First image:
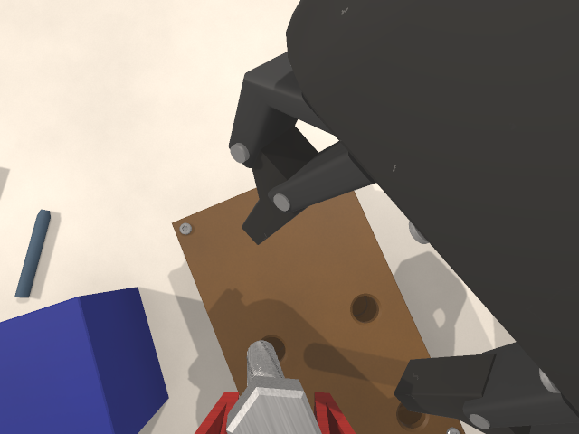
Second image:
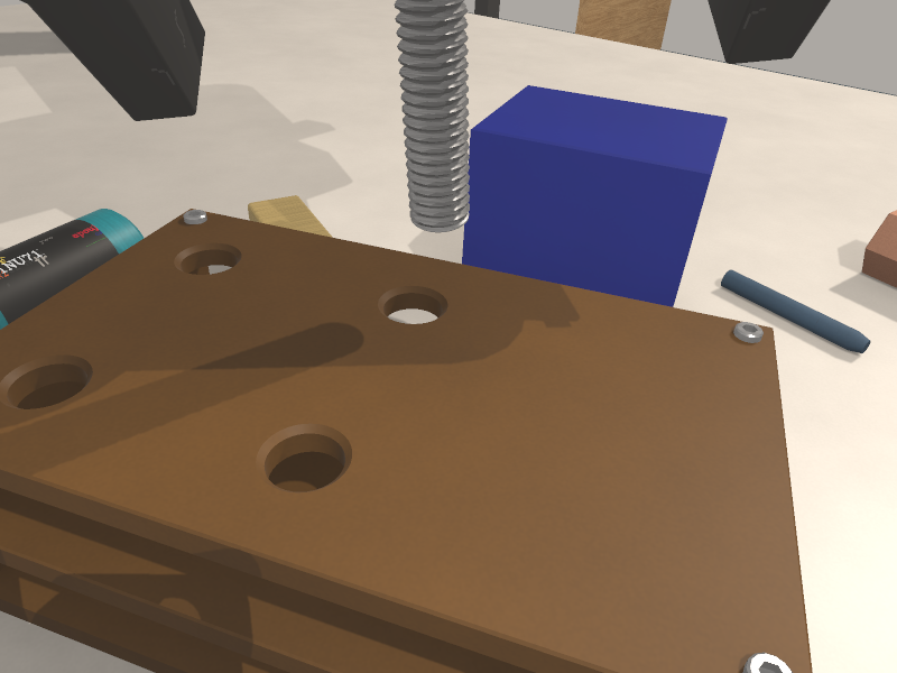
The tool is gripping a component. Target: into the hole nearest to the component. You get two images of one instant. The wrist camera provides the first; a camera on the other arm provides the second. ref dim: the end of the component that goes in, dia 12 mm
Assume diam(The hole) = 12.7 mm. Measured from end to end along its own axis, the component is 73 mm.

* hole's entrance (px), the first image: (271, 351)
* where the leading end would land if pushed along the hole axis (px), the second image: (436, 303)
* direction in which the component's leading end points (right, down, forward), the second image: [0.03, 0.76, 0.65]
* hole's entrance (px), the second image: (412, 304)
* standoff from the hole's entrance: 20 mm
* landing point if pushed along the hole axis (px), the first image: (264, 343)
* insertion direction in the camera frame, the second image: [-0.05, 0.81, 0.58]
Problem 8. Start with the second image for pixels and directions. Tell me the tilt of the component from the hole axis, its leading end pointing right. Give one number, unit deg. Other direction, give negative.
+4
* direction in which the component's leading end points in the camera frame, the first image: [-0.12, 0.12, 0.99]
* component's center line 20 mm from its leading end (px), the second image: (435, 120)
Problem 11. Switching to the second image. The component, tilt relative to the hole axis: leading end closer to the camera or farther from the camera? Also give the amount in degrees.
5° farther
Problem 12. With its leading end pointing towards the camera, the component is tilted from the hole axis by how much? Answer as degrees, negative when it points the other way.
-5
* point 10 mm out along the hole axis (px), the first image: (270, 357)
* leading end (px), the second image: (439, 218)
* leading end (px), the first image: (261, 354)
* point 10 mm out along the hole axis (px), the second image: (413, 263)
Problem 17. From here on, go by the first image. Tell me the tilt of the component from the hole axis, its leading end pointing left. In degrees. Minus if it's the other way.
+7
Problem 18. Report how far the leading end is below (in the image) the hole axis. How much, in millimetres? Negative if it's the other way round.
-3
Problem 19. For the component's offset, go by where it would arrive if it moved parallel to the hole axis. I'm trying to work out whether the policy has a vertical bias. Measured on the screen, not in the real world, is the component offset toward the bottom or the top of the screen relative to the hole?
Top
